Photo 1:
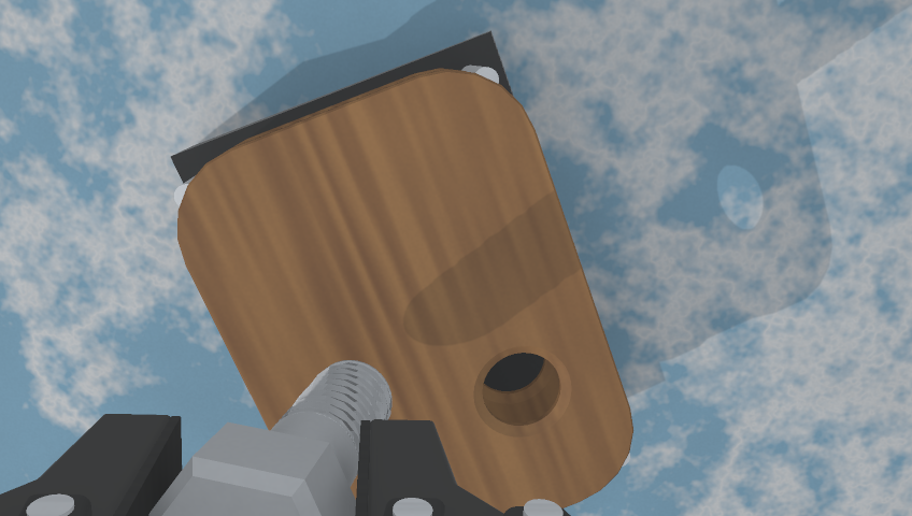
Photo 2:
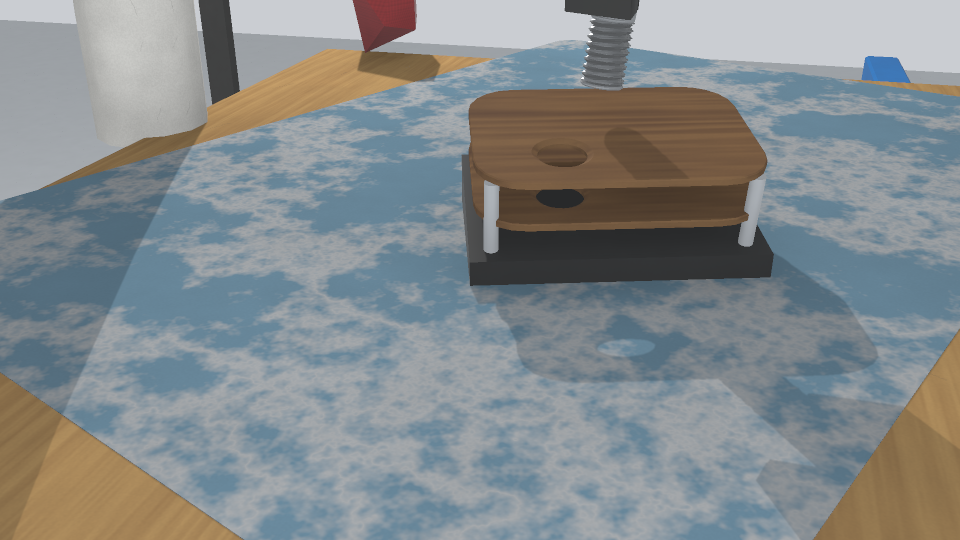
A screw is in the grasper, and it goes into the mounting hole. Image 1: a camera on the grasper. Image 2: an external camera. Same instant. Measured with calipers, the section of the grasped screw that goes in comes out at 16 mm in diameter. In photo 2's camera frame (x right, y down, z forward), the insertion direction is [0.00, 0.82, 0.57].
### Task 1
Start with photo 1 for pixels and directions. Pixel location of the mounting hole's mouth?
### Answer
(522, 392)
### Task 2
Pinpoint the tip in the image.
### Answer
(353, 397)
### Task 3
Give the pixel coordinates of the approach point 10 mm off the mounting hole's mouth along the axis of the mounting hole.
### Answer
(532, 414)
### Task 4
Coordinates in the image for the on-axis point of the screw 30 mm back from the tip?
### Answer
(298, 475)
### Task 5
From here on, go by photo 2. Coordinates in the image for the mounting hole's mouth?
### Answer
(562, 152)
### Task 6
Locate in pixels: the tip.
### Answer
(601, 85)
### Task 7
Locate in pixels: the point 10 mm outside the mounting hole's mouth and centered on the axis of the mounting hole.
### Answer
(564, 125)
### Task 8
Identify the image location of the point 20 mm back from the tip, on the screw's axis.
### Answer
(611, 29)
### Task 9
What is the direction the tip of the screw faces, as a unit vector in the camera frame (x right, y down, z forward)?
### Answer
[-0.12, 0.92, 0.38]
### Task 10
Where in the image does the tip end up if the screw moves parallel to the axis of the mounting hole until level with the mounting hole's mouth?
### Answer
(599, 111)
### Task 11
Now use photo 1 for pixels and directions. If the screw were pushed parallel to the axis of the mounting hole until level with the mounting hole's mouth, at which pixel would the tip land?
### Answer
(355, 375)
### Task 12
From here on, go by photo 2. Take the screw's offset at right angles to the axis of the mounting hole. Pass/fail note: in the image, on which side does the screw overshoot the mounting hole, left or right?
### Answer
Right
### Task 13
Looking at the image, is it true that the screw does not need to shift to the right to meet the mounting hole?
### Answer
Yes
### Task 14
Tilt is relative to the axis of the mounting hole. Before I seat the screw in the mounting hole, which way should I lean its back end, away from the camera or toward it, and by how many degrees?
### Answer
Toward the camera, by 13 degrees.
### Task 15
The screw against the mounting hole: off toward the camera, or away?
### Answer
away
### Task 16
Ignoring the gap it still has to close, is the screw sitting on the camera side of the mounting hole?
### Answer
No
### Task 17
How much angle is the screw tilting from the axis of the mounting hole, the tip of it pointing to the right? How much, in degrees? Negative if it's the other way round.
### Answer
-5
